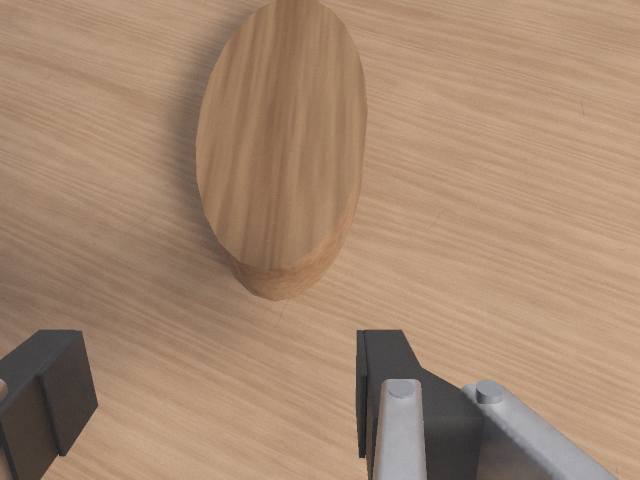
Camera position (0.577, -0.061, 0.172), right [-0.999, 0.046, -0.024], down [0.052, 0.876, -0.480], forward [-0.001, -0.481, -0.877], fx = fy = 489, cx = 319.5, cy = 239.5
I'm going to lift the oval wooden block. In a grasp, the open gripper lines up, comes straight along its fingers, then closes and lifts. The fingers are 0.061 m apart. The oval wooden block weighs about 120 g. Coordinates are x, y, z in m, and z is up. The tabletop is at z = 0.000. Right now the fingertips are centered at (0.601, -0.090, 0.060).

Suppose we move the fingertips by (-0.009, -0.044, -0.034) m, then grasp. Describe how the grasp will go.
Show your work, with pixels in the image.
Open fingertips: (186, 261) and (369, 260)
Their height above the table: 0.027 m
Way in: clear.
The fingers overlap it by 0.003 m from their tips.
They meet a corner or a slope.
That's too steep for friction to hold.
Answer: It slips out as the fingers close.
